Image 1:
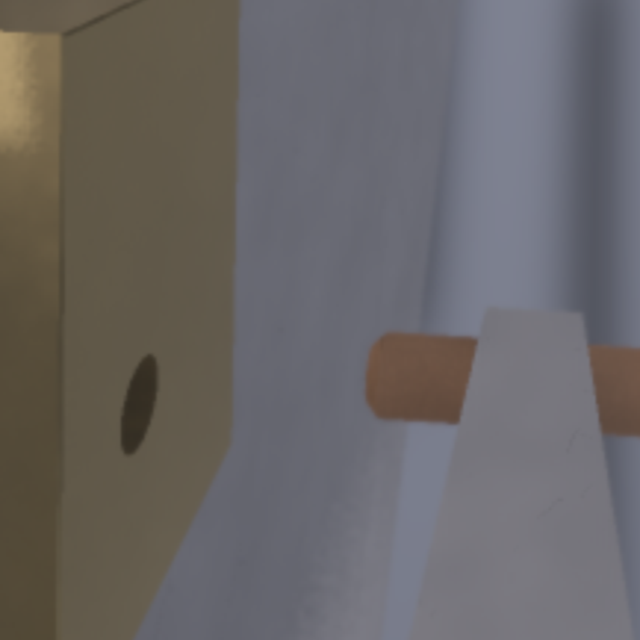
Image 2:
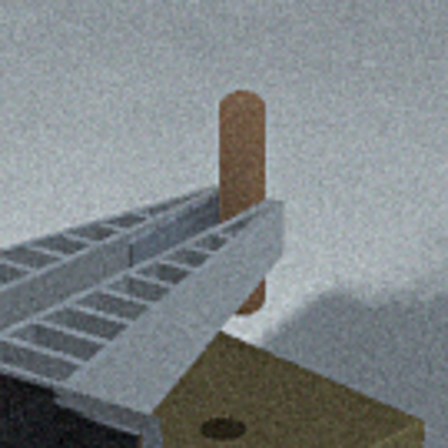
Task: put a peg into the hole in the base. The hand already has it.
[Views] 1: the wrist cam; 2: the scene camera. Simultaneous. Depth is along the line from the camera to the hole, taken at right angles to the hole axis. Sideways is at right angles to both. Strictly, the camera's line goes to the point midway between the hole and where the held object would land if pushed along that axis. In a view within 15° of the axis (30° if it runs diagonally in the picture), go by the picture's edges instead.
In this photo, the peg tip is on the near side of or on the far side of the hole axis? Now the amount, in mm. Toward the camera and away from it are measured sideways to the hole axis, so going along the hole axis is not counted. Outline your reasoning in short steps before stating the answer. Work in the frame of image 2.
Image 2: tip at [242, 310], hole at [222, 429]
Image 1: tip at [369, 373], hole at [140, 403]
Let g be the gap along the axis, d the offset away from image 2's camera, and s the offset to the right in image 2
s ≈ 4.5 mm
In image 2 it looks 24.8 mm out along the axis: 0.88 g + 0.48 d = 24.8
In image 1 it looks -4.8 mm across the axis (down is positive): -0.99 d + 0.17 s = -4.8
Solving: g = 25.1 mm, d = 5.6 mm
Answer: Far side, 5.6 mm
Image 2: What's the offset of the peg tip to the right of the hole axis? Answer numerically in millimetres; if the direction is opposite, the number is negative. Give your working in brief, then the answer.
Tip at [242, 310], hole at [222, 429]
Gap along the axis ≈ 25.2 mm
Pushed straight in, it lands at [243, 416]
Its miss has a component of 20.8 px right
Scale that way ≈ 4.63 px/mm
Offset = 20.8 / 4.63 = 4.5 mm
Answer: +4.5
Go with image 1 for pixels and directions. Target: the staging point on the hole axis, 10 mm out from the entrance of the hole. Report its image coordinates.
[225, 409]
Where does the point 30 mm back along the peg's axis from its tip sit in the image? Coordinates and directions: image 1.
[620, 390]
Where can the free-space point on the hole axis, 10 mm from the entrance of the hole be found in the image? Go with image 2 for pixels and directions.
[222, 387]
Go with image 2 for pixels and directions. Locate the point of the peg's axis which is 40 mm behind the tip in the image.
[242, 126]
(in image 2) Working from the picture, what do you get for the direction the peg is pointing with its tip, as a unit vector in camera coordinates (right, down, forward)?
[0.02, 0.87, 0.49]
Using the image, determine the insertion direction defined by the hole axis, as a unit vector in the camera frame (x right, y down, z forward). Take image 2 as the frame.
[0.03, 0.87, 0.49]
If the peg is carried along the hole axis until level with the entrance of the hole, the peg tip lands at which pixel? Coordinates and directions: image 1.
[165, 359]
